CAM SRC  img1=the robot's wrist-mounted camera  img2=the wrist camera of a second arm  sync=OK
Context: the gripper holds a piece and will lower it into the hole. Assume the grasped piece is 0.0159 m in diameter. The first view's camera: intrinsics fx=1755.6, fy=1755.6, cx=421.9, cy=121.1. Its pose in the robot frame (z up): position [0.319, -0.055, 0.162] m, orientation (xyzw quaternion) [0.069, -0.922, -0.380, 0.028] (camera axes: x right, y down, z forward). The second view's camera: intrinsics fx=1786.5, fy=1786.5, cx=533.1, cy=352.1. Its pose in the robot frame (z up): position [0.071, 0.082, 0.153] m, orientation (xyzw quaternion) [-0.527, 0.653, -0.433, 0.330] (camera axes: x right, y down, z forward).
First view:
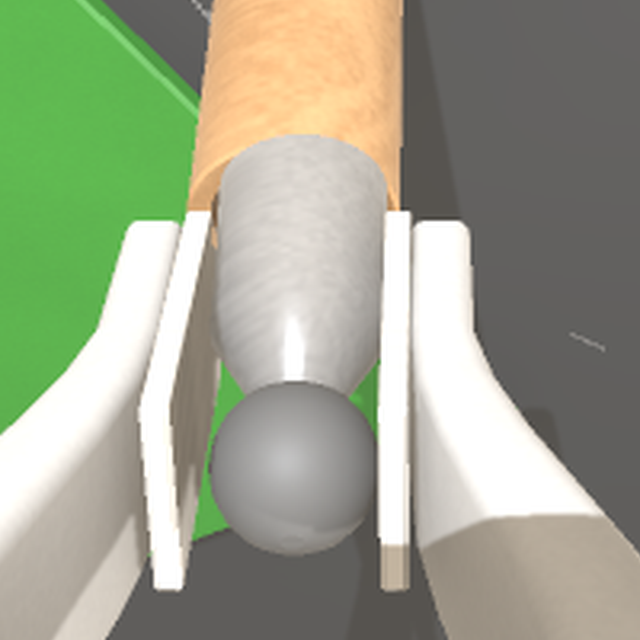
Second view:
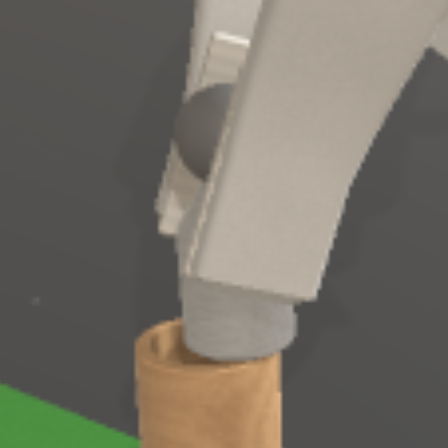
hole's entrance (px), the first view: (293, 217)
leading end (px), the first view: (304, 187)
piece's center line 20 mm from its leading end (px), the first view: (298, 359)
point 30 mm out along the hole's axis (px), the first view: (275, 480)
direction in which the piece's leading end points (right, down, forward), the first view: [-0.02, -0.72, 0.69]
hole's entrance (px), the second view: (206, 342)
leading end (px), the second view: (240, 338)
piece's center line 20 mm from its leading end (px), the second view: (231, 209)
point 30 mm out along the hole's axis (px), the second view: (195, 143)
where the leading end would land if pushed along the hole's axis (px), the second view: (240, 341)
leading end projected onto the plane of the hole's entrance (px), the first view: (304, 184)
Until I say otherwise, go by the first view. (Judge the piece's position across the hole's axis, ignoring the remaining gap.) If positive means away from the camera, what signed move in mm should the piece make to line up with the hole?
+4.8 mm
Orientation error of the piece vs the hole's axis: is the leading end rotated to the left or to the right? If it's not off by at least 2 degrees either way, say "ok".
ok
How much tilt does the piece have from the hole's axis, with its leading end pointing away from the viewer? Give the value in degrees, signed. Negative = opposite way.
-1
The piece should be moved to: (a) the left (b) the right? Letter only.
a
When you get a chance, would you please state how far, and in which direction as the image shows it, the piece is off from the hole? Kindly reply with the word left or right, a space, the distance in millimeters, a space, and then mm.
right 0.8 mm
